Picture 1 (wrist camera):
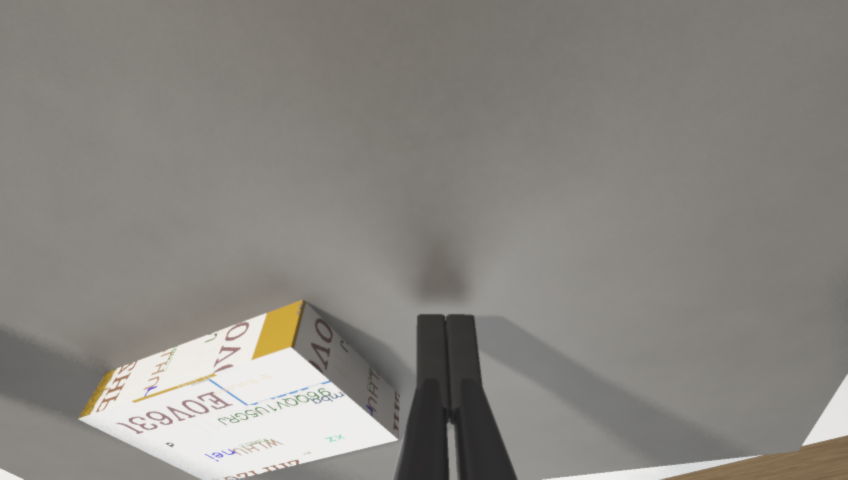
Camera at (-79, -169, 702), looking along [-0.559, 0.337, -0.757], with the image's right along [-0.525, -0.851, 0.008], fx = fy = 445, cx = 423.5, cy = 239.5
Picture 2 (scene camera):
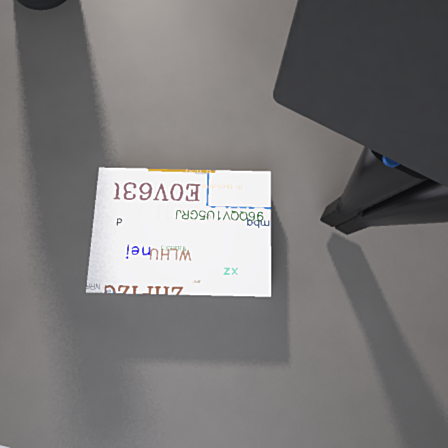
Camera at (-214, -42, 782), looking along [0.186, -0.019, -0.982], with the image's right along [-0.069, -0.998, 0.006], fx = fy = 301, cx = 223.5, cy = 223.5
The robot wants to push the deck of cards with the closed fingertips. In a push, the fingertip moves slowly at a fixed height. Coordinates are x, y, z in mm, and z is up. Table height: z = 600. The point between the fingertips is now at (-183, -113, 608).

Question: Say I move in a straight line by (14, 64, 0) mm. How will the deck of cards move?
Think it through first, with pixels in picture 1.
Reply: The push goes from (445, 323) to (274, 362).
In picture 1, it goes mostly left.
The center of mass is at (251, 406). Projected to the push's height, it's at (252, 401).
The push's line passes above the center of mass.
Pushing left, above the center of mass, turns it counterclockwise.
Answer: It slides, and turns counterclockwise by about 15° (seen from above).

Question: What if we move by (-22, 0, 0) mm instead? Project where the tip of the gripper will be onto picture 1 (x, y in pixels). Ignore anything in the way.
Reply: (475, 356)

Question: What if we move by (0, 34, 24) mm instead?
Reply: (355, 419)

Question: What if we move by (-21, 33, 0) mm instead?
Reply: (399, 382)
